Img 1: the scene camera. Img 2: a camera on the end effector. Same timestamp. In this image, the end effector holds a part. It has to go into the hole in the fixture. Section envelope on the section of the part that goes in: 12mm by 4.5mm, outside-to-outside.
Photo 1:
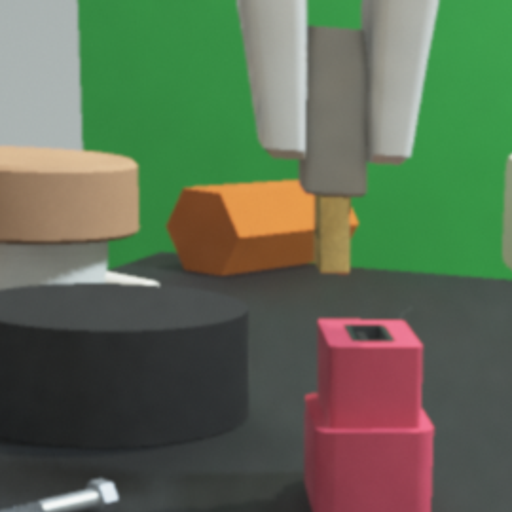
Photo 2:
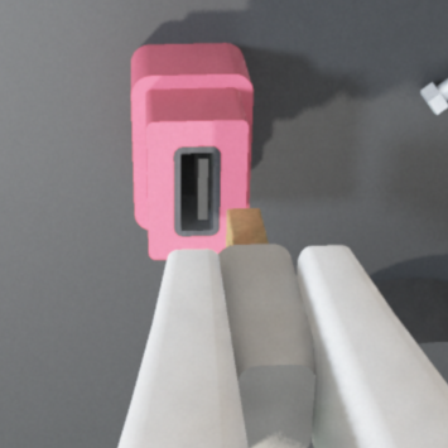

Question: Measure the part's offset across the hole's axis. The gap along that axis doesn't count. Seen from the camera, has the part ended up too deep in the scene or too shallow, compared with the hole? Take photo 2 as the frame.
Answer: Too deep

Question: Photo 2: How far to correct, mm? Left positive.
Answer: 5 mm

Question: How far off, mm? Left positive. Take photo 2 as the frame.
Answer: -5 mm
